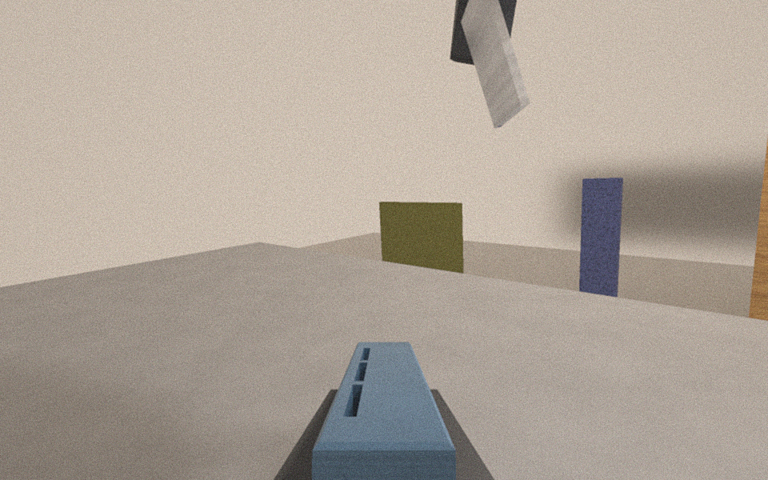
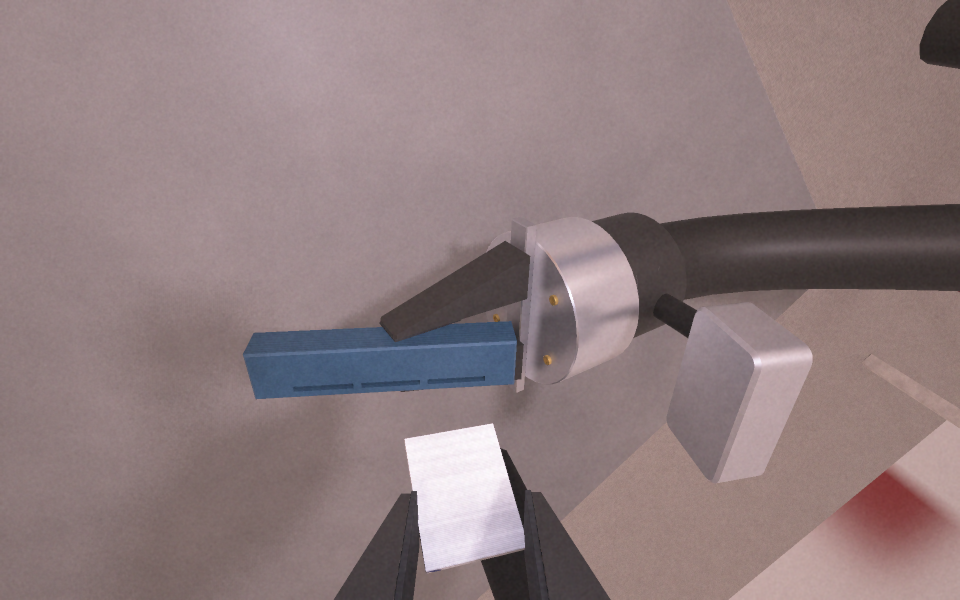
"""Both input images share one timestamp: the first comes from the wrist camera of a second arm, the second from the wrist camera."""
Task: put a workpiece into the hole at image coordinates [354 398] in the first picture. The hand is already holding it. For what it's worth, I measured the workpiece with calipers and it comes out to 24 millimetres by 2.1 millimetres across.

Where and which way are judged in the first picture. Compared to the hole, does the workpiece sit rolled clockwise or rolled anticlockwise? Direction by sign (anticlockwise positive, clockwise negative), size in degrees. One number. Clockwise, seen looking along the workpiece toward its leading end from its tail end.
-3

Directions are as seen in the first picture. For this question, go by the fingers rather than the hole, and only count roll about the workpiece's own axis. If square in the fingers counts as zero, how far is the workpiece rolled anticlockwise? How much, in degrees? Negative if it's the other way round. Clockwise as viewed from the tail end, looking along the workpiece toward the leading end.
-6

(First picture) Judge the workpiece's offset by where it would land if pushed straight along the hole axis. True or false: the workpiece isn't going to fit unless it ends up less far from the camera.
True

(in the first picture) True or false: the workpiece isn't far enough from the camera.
False

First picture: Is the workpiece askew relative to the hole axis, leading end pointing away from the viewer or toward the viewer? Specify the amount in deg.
Away, 12°

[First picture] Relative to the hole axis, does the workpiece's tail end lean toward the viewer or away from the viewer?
Toward

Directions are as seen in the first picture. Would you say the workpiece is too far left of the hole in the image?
No

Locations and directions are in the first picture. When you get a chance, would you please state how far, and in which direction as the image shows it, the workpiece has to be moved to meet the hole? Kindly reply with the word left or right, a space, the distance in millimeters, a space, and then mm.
left 38.4 mm

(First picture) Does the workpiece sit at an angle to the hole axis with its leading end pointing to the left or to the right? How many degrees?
Right, 17°
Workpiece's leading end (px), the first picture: (510, 117)
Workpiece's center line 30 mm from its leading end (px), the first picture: (475, 4)
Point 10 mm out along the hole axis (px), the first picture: (354, 353)
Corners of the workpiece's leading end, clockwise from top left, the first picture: (494, 129), (521, 106), (530, 103), (501, 126)
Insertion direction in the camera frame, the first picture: [0.00, 0.99, -0.10]
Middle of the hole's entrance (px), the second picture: (456, 380)
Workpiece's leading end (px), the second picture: (449, 432)
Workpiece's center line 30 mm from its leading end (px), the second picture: (476, 550)
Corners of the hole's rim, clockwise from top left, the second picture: (427, 379), (484, 376), (484, 380), (427, 384)
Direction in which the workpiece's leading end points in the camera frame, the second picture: [-0.24, -0.74, 0.63]
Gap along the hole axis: 68.8 mm
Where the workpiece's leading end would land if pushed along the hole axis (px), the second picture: (440, 301)
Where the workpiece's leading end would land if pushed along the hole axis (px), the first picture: (519, 391)
